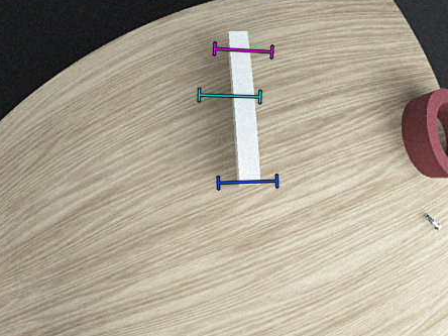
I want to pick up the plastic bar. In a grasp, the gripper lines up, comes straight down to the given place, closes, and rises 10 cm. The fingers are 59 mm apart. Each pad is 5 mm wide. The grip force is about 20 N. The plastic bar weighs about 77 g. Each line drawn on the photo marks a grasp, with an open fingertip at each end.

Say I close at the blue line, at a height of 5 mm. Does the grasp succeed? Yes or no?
Yes
